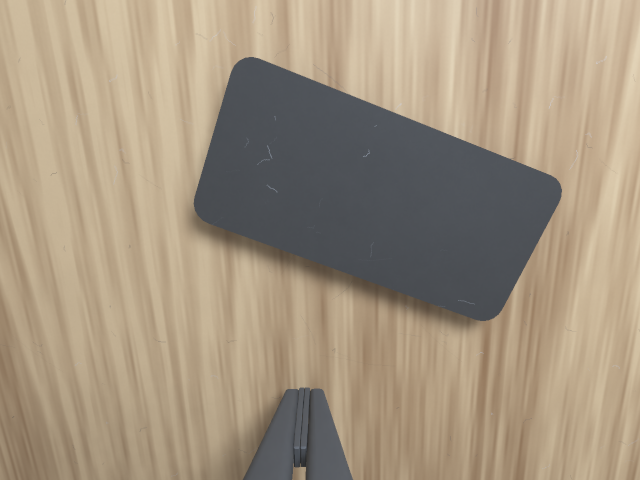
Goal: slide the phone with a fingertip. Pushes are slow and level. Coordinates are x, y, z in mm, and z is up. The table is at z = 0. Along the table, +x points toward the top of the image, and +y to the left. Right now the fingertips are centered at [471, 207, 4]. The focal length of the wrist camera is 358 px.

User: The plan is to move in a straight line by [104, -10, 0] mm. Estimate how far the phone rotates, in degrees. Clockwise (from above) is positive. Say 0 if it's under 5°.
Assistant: 26

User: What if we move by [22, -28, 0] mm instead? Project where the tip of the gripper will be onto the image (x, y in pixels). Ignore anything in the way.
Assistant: [364, 355]
